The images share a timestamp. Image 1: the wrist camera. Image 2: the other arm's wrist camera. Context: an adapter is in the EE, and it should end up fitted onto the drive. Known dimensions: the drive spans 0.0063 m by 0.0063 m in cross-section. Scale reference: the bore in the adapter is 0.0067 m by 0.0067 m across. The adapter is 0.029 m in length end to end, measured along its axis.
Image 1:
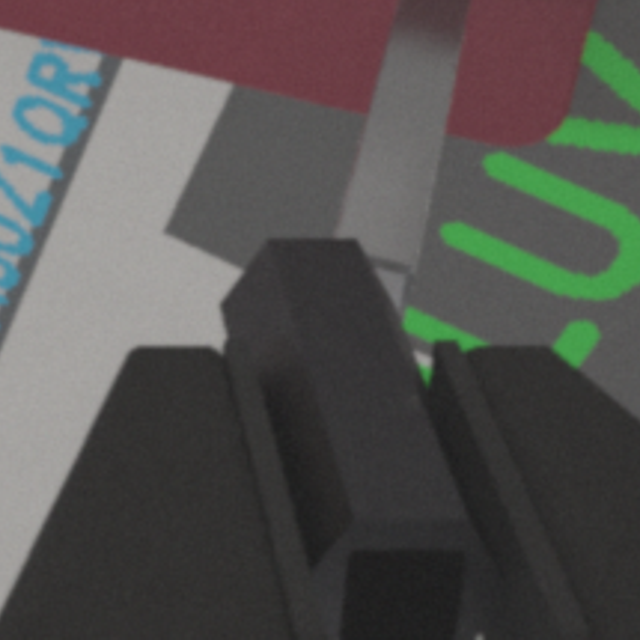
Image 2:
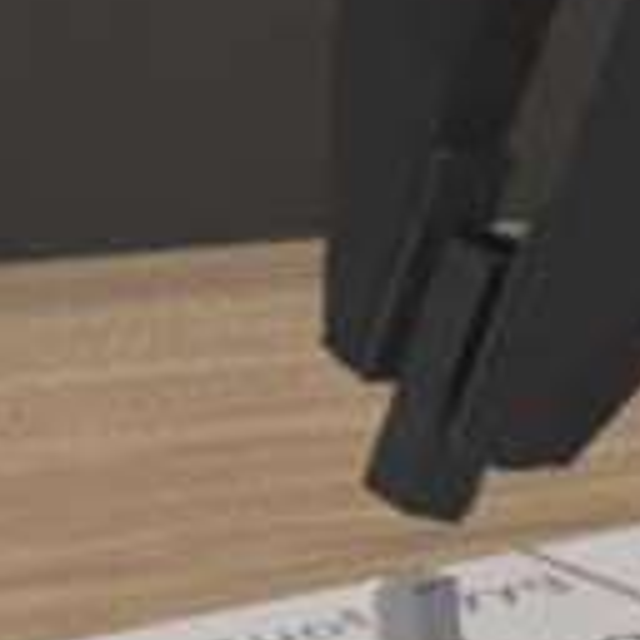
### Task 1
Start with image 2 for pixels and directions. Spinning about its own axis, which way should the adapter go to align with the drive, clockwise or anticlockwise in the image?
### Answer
It should go clockwise.
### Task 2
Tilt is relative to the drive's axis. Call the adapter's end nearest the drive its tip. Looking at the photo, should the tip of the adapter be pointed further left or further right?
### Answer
It should be pointed further right.
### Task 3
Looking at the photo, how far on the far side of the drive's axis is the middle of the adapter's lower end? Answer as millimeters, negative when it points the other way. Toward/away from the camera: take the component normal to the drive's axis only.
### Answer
+5.6
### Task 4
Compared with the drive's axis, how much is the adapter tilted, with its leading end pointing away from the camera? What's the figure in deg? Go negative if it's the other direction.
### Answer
+8.4
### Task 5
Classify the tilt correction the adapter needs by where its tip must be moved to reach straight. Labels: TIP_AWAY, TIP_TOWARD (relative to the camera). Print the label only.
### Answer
TIP_TOWARD
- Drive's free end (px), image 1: x=366, y=291
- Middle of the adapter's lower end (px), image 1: x=305, y=301
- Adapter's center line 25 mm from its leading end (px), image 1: x=387, y=552
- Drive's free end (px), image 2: x=416, y=577
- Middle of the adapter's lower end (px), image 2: x=417, y=497
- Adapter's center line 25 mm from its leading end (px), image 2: x=496, y=280
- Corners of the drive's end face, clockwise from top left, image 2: x=379, y=579, x=417, y=567, x=453, y=575, x=414, y=587
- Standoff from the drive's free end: 7.0 mm
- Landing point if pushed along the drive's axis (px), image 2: x=421, y=562
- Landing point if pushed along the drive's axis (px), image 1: x=323, y=238
